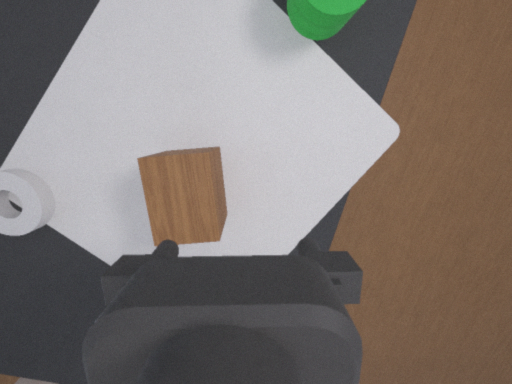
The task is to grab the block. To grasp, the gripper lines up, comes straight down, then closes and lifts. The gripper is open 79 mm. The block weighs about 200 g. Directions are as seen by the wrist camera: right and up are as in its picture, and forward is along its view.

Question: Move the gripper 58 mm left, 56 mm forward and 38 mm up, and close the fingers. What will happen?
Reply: It's held firmly, and lifts cleanly.

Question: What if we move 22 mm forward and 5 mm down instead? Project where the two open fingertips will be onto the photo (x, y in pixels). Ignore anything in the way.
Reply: [188, 249] and [291, 247]

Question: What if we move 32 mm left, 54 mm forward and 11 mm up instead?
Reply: [161, 222] and [250, 221]
